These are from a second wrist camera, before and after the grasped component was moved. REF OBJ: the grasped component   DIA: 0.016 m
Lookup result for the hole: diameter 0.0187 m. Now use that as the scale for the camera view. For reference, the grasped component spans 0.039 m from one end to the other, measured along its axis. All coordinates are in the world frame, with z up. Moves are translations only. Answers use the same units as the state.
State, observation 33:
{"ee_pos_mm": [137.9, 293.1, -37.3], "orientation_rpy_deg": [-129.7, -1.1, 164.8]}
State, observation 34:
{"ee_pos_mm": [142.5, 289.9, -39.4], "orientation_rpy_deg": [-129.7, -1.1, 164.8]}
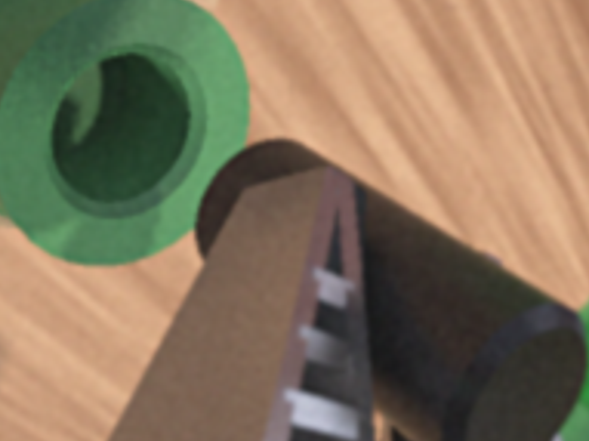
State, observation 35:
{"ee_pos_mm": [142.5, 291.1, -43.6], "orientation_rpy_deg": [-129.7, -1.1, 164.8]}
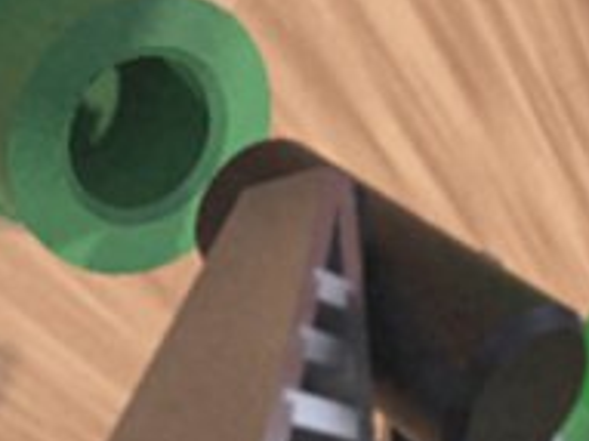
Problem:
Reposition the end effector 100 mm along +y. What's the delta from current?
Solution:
[0.0, 100.0, 0.0]
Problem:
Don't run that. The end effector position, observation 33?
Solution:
[137.9, 293.1, -37.3]
